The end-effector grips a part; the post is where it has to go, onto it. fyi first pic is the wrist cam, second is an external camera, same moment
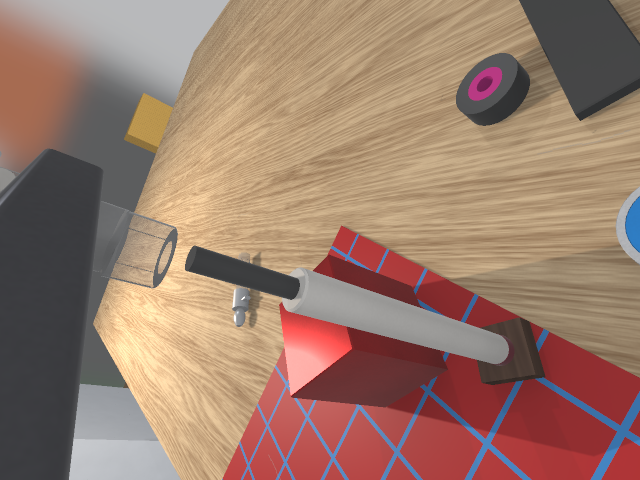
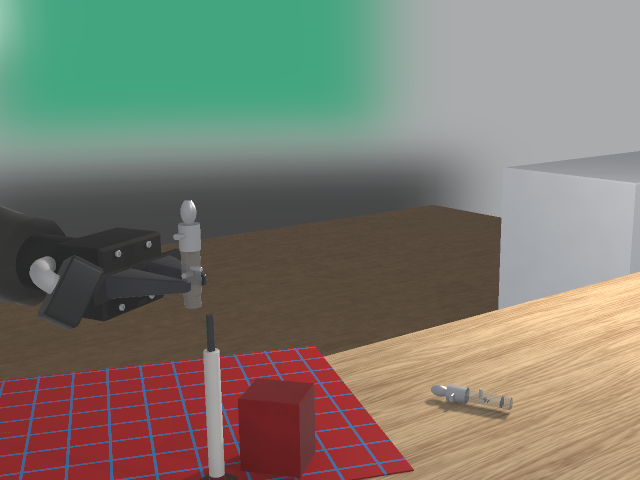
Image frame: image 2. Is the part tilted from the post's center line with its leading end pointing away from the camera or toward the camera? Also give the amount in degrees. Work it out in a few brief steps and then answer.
If it were straight, the part would be seen about 73° from end-on
It's seen about 73° from end-on
Its back end leans 73 - 73 = 0°
Answer: 0°
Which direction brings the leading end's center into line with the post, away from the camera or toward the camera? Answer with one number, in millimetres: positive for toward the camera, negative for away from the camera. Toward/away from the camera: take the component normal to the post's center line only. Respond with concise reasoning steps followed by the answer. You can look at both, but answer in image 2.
Image 2: leading end at x=193, y=306, post at x=209, y=314
Image 1: leading end at x=164, y=257, post at x=190, y=258
Let g be the gap along the axis, d the offset away from image 2's camera, and s the offset to the right in image 2
s ≈ -11.5 mm
In image 2 it looks 6.4 mm out along the axis: 0.95 g + 0.3 d = 6.4
In image 1 it looks 1.2 mm across the axis (down is positive): 0.93 d - 0.37 s = 1.2
Solving: g = 7.8 mm, d = -3.3 mm
Answer: -3.3
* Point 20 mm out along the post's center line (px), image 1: x=90, y=228
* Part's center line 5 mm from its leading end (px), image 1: x=136, y=249
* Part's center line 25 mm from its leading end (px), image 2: x=191, y=273
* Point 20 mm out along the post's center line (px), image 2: x=208, y=288
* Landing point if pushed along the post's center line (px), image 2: x=193, y=316
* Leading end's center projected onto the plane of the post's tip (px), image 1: x=205, y=269
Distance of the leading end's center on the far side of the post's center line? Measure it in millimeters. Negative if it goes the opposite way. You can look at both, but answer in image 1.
-11.9
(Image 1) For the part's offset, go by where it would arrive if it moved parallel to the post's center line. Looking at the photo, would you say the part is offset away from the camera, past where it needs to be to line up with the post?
No
